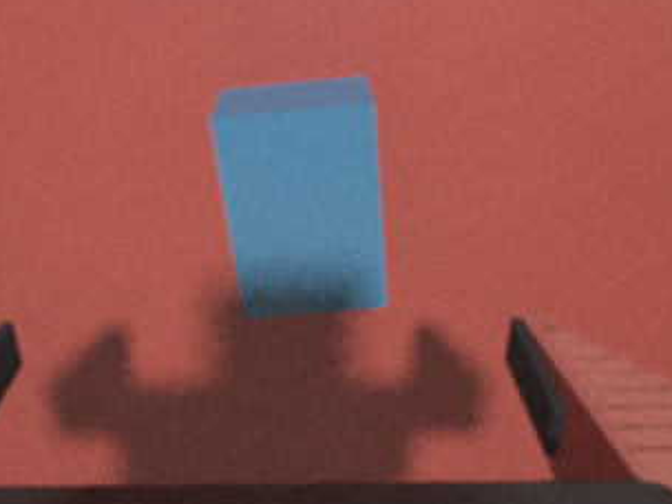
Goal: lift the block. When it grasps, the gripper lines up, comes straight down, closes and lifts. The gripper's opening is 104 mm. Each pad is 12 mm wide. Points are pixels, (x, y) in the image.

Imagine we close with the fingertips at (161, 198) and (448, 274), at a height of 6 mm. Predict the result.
It's held firmly, and lifts cleanly.
